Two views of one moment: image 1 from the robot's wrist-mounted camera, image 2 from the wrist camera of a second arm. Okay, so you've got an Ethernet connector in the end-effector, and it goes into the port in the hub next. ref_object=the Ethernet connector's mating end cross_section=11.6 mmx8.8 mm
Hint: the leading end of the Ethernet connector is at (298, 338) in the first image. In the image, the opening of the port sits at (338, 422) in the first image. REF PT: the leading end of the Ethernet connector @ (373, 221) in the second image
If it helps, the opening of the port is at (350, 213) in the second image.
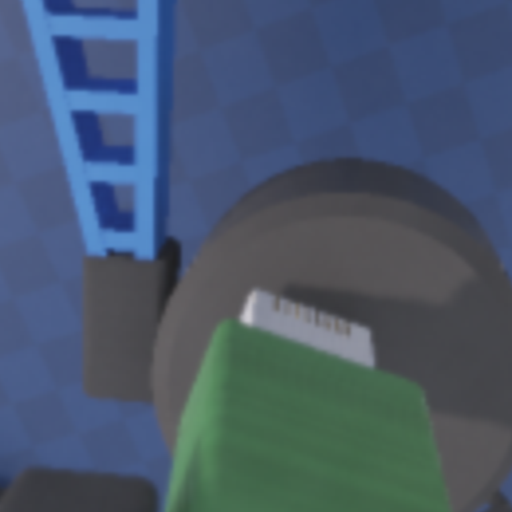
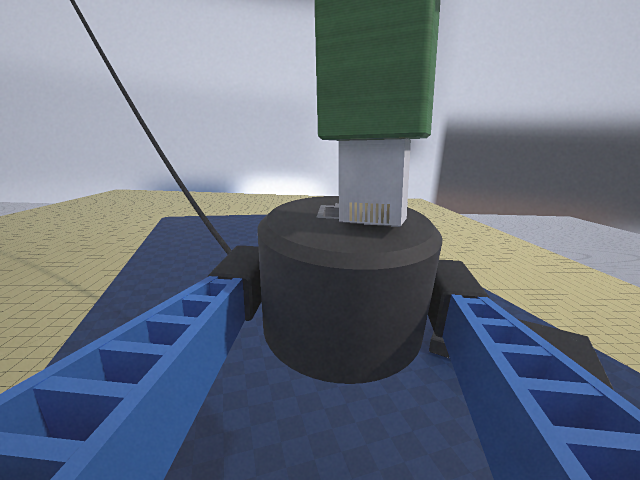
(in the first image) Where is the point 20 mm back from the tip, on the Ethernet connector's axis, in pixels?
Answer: (301, 434)
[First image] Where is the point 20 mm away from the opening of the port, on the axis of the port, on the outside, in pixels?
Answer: (334, 502)
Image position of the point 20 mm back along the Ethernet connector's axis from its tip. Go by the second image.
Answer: (375, 108)
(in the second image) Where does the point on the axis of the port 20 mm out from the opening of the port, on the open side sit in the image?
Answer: (357, 115)
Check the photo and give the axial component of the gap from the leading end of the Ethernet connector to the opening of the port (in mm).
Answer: 1.5
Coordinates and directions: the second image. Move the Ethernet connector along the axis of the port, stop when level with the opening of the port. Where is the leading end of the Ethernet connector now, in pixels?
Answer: (372, 228)
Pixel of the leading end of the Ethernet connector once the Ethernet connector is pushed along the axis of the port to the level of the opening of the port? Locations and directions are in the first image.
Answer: (299, 334)
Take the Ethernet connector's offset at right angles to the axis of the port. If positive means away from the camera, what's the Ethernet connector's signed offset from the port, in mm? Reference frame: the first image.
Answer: -8.6 mm
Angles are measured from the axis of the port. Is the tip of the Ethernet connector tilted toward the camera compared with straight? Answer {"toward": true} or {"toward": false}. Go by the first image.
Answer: {"toward": true}
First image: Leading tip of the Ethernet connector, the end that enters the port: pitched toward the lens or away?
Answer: Toward the lens
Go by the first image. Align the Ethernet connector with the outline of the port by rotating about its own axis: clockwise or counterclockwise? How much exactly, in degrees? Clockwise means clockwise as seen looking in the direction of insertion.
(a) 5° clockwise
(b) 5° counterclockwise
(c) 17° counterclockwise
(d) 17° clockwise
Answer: c
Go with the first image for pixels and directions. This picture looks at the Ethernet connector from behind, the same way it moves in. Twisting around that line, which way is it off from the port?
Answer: Clockwise.
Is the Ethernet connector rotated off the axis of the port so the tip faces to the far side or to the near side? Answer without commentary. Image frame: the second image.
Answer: Near side
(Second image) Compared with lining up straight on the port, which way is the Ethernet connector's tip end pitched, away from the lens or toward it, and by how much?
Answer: Toward the lens, 7°
